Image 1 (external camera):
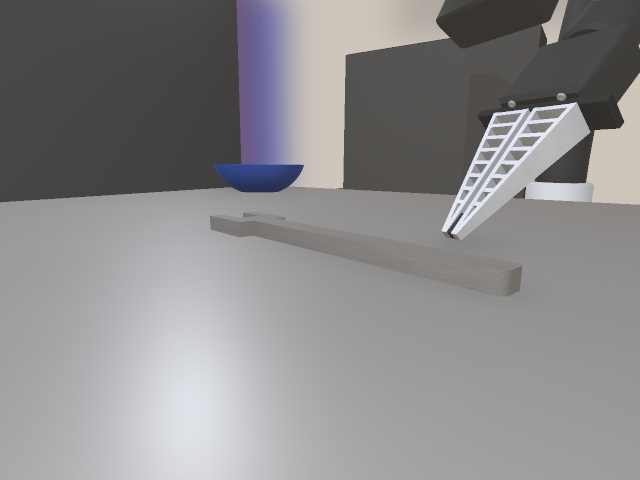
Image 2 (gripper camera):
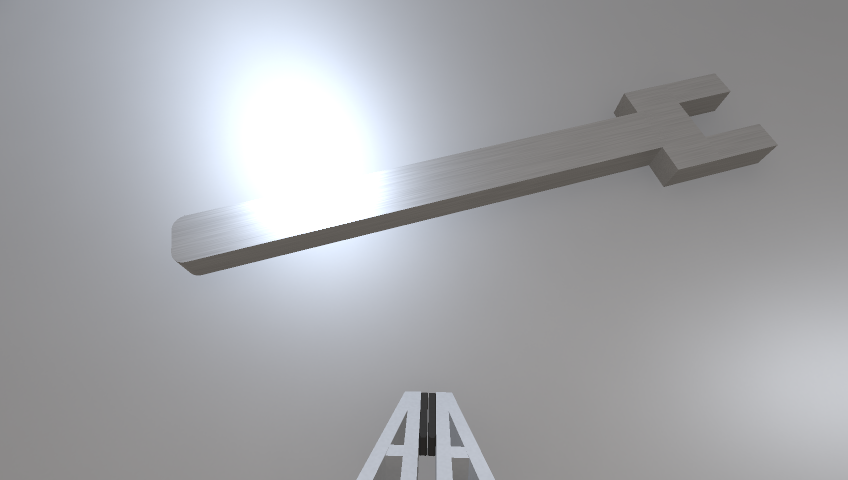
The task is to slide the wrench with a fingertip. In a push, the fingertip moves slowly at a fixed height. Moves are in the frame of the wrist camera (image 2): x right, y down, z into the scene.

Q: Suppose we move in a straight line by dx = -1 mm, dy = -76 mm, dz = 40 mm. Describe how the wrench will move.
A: It slides, and turns clockwise by about 15° (seen from above).

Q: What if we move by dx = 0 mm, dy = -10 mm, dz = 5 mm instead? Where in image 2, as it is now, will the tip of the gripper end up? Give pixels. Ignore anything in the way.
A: (428, 359)
